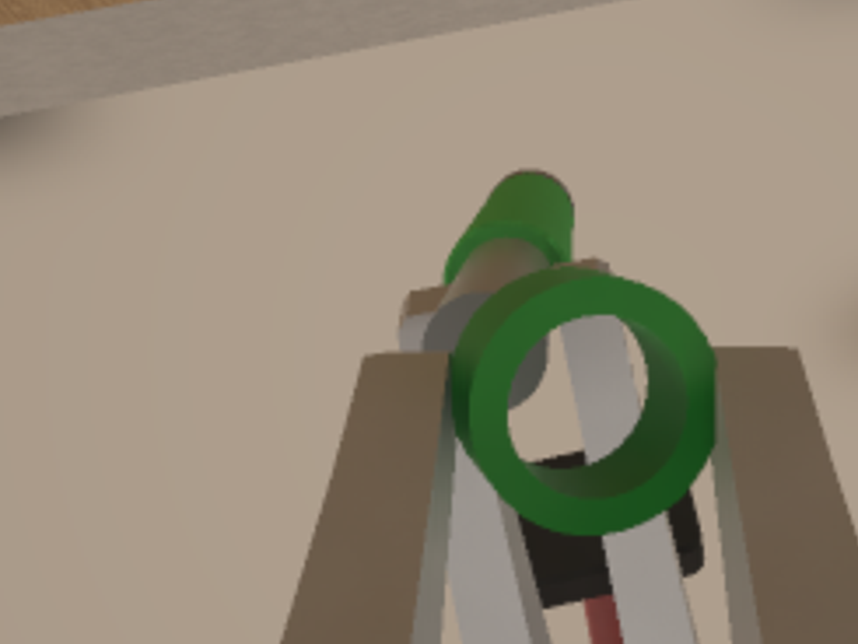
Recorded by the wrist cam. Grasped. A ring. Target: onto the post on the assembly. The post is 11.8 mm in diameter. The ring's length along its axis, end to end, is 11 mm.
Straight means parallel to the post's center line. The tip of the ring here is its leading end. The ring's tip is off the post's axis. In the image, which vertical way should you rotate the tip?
Up
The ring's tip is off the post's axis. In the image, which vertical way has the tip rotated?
Down
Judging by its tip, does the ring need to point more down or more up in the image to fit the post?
up
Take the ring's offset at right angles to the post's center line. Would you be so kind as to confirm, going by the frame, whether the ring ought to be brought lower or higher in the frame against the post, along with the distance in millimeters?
Higher, 1 mm
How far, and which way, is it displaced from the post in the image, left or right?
8 mm right
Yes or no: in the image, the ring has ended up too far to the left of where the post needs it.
No
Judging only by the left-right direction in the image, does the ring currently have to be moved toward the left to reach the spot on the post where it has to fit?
Yes
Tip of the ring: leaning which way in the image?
Left
